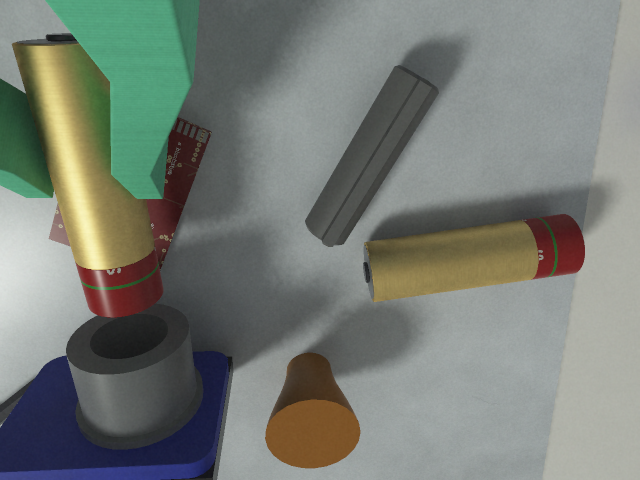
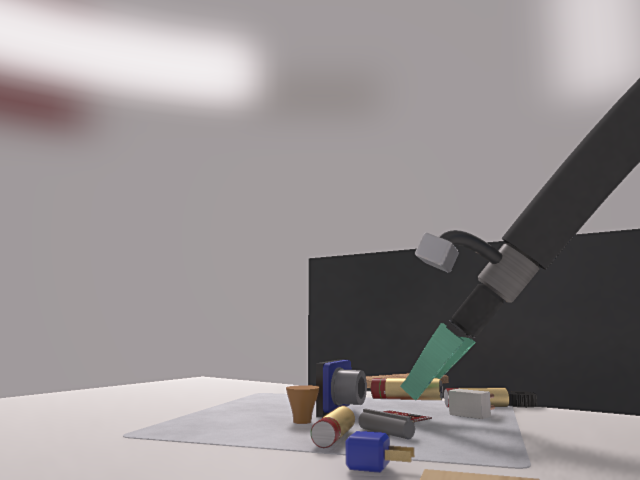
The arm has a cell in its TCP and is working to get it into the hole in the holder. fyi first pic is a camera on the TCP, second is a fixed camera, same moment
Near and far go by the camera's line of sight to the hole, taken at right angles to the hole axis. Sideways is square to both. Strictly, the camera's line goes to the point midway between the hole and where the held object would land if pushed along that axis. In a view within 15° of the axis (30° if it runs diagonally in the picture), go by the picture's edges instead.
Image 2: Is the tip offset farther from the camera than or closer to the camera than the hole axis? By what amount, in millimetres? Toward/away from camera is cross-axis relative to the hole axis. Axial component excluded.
Closer, 1.2 mm
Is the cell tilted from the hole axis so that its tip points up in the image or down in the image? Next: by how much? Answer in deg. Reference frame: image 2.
Down, 2°
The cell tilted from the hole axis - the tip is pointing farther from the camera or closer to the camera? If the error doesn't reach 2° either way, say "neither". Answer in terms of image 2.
neither
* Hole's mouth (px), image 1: (130, 334)
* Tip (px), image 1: (126, 296)
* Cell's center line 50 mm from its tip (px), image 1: (86, 128)
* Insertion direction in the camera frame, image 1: [-0.02, 0.90, 0.43]
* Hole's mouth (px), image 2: (361, 387)
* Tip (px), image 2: (373, 388)
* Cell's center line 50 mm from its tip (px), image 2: (421, 389)
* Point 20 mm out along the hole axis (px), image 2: (379, 388)
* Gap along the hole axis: 13.8 mm
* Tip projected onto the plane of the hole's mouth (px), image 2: (361, 387)
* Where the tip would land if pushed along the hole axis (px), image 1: (134, 334)
